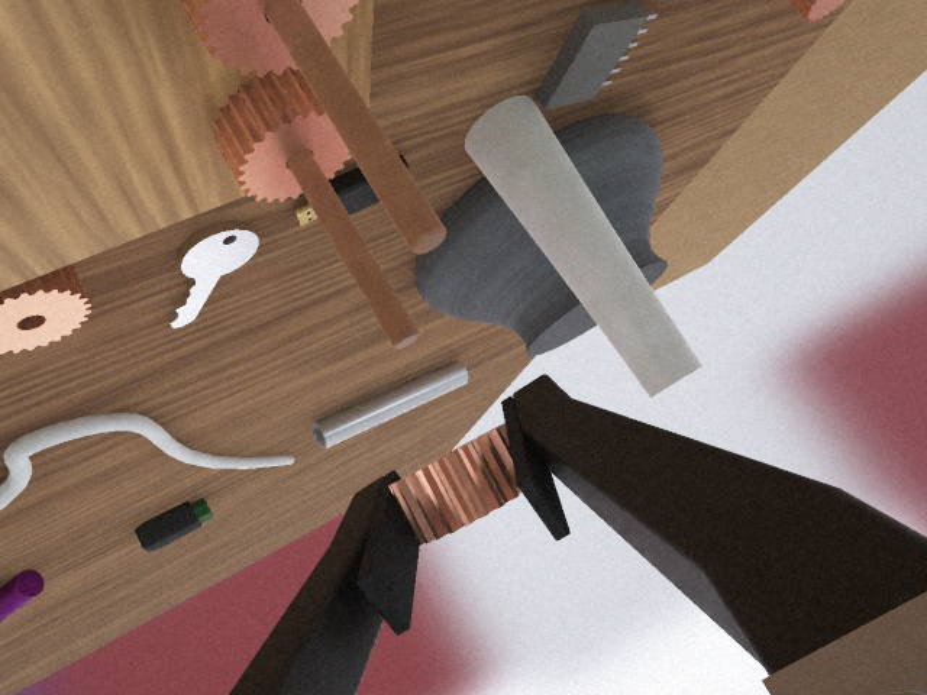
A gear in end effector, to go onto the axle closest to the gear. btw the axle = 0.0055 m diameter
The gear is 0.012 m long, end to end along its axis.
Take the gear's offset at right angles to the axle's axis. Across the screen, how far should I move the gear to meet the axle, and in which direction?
3 mm to the right

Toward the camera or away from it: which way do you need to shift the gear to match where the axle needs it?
Toward

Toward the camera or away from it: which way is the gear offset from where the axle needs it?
Away

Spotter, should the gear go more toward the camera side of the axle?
Yes

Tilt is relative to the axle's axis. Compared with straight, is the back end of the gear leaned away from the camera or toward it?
Away from the camera

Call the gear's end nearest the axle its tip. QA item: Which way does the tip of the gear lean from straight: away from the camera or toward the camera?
The tip leans 7° toward the camera.

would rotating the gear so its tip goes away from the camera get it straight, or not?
yes

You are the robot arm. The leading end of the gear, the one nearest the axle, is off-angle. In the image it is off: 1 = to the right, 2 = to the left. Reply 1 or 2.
1
